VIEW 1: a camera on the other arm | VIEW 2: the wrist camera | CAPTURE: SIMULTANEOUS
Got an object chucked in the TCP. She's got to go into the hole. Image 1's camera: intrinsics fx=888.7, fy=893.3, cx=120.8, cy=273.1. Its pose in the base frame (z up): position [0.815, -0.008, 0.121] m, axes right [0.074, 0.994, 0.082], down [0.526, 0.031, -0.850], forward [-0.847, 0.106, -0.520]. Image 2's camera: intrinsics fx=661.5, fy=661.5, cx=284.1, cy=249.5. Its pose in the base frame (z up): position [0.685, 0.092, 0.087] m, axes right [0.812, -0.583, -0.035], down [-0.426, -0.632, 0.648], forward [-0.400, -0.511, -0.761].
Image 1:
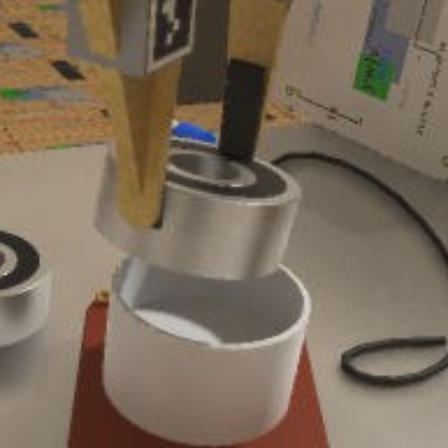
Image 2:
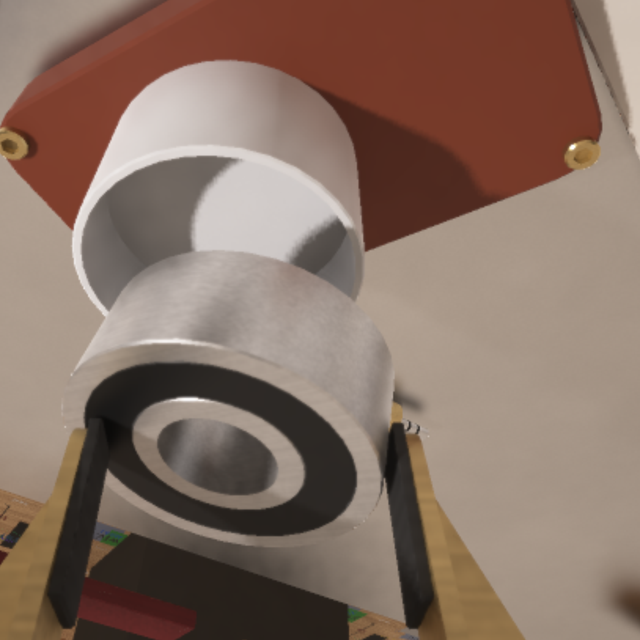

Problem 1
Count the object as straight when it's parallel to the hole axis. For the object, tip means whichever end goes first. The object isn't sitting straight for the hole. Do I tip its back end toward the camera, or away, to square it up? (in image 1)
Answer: Toward

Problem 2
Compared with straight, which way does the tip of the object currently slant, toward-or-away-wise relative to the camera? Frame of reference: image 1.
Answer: Toward the camera

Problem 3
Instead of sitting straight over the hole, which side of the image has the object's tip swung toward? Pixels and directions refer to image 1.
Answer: Left

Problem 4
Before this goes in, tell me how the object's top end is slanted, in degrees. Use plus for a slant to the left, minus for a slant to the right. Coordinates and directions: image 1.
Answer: -5.6°

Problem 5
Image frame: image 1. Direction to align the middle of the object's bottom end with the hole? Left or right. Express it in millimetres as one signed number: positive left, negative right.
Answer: -7.6

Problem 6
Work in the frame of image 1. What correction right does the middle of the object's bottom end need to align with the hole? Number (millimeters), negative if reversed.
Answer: 7.6

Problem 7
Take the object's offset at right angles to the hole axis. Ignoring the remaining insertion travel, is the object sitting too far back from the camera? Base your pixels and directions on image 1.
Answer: No.

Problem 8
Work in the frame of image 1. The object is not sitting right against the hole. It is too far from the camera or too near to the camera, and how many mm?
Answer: Too near to the camera, by 3.5 mm.
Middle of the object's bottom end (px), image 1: (186, 236)
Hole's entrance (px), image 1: (210, 288)
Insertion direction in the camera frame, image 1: [-0.08, 0.85, 0.52]
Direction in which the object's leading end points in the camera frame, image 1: [-0.20, 0.90, 0.39]
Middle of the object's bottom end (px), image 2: (248, 364)
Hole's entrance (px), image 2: (218, 272)
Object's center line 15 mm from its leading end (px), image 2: (222, 442)
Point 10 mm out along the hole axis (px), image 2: (212, 313)
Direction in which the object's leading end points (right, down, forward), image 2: [0.21, -0.61, 0.77]
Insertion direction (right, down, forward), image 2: [0.03, -0.65, 0.76]
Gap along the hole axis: 15.6 mm
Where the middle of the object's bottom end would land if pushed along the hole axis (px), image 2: (255, 296)
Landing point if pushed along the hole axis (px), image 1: (179, 291)

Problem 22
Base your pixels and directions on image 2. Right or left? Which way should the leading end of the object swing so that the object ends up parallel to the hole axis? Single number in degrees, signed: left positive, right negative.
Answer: 10.2

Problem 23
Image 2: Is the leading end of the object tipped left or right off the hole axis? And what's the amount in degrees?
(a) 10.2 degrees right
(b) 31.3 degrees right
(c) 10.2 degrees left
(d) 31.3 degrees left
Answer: a

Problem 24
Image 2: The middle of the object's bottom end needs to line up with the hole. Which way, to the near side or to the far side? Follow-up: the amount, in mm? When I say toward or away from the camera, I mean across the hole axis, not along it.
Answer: Near side, 4.7 mm
